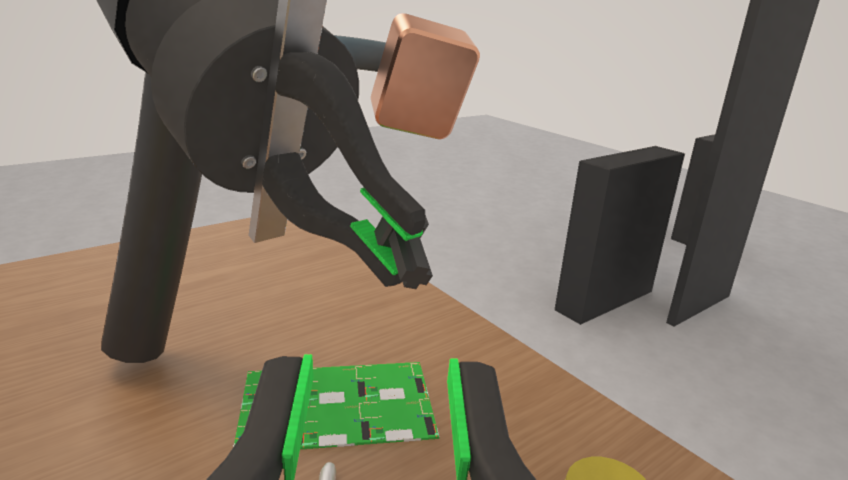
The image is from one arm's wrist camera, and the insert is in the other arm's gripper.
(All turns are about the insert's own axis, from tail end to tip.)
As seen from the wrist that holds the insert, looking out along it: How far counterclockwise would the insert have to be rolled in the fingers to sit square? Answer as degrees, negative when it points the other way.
-10.6
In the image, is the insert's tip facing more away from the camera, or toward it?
toward
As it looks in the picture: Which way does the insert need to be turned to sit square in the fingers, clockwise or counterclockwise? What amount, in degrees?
10.6 degrees counterclockwise
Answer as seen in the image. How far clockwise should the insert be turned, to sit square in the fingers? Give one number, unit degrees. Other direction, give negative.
-10.6
